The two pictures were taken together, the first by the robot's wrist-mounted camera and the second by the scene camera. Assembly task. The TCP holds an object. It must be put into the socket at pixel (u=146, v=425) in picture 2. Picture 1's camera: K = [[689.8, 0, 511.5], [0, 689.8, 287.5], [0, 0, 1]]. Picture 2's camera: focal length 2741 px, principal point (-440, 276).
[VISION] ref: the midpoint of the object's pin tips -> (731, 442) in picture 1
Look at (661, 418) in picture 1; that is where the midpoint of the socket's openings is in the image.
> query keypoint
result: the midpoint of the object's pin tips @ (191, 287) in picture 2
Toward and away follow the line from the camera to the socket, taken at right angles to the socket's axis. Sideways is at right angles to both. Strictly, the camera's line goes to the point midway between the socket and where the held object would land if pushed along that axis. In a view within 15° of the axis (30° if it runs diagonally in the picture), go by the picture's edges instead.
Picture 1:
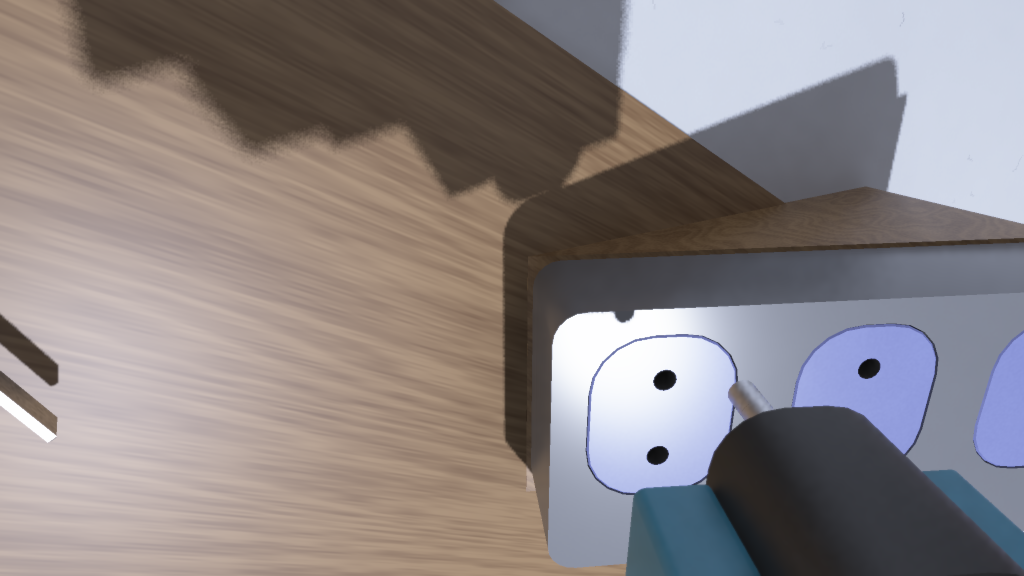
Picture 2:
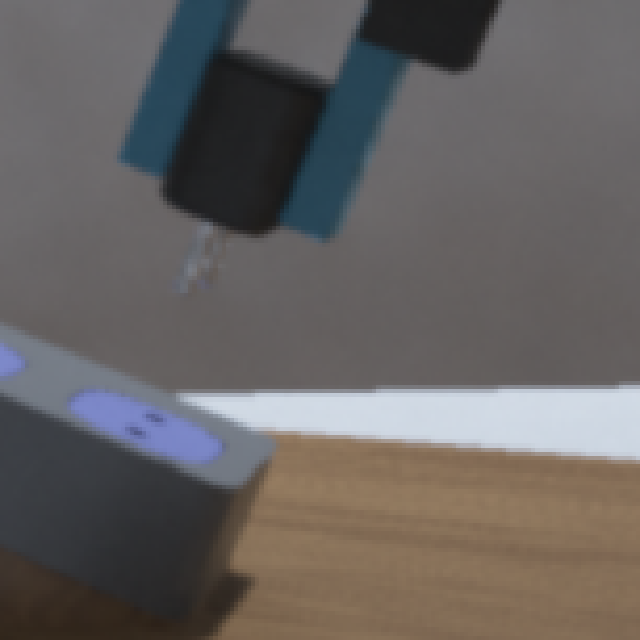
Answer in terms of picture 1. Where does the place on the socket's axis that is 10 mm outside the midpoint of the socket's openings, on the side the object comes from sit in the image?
(676, 446)
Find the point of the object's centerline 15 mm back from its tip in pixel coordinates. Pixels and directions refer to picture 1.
(774, 505)
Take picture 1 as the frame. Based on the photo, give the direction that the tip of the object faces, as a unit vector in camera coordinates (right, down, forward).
[-0.10, -0.38, 0.92]
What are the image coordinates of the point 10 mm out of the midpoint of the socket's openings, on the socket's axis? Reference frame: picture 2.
(163, 382)
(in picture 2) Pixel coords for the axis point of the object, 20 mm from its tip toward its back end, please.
(228, 195)
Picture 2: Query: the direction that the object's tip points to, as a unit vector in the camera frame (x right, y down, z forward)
[-0.31, 0.92, 0.23]
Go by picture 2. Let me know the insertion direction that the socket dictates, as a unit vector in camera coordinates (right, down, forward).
[-0.31, 0.92, 0.23]
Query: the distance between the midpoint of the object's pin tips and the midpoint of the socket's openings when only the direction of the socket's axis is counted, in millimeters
33.6
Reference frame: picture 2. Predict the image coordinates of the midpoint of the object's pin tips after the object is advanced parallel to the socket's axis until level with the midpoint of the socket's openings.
(131, 439)
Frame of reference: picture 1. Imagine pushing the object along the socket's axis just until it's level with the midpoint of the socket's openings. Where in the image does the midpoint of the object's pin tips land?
(666, 345)
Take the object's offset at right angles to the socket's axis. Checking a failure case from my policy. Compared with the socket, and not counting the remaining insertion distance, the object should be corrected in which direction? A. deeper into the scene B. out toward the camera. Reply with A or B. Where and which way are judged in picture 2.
A
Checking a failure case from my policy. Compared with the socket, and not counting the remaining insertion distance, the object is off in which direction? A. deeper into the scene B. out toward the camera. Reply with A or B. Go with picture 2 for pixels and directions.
B
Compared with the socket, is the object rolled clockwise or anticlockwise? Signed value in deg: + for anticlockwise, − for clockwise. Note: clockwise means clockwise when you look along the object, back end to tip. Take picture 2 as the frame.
-1
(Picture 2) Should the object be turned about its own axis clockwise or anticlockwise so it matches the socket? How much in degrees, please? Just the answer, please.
1° anticlockwise
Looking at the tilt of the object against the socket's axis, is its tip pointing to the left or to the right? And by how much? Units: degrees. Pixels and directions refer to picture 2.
0°
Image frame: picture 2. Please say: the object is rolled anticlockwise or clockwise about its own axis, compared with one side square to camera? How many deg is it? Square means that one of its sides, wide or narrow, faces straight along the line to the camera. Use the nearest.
8° clockwise
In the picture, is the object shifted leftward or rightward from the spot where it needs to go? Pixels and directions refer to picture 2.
It's shifted leftward.
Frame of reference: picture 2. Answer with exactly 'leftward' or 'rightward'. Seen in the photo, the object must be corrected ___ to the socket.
rightward
